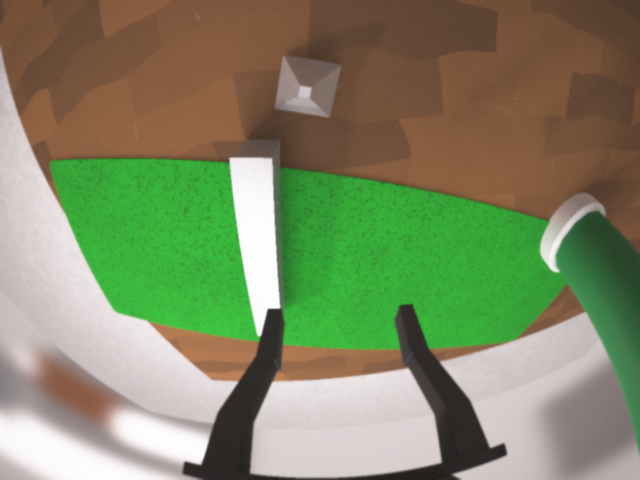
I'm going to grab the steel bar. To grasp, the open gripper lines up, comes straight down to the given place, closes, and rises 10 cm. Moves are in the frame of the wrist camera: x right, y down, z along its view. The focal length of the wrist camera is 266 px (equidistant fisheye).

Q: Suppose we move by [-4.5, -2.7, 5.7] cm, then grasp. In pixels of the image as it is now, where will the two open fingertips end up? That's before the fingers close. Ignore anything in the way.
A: [233, 256] and [312, 255]

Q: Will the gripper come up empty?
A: No

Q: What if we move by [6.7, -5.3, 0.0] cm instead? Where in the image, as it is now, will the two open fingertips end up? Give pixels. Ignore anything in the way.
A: [412, 214] and [500, 215]

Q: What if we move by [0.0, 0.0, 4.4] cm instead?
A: [292, 298] and [378, 295]
